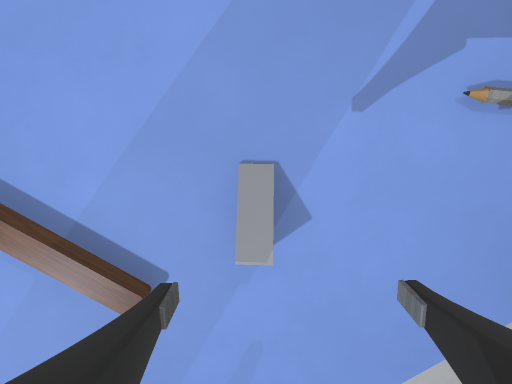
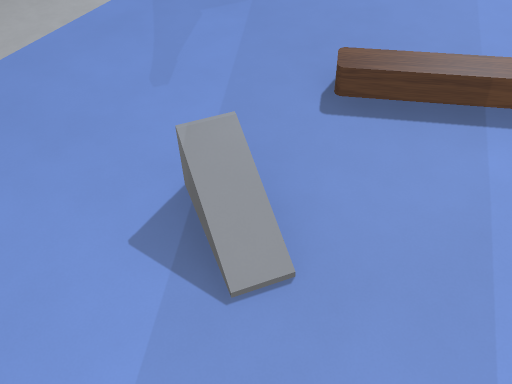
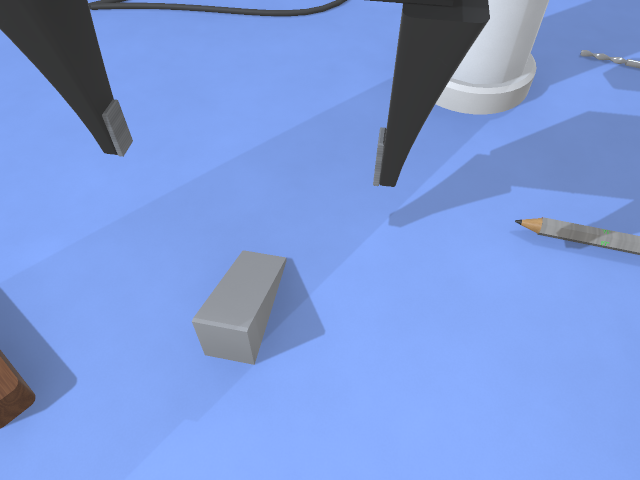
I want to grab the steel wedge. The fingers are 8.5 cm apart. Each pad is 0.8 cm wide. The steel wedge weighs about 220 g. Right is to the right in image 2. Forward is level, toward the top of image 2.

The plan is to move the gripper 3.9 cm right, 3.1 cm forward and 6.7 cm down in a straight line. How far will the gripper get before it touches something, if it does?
All the way
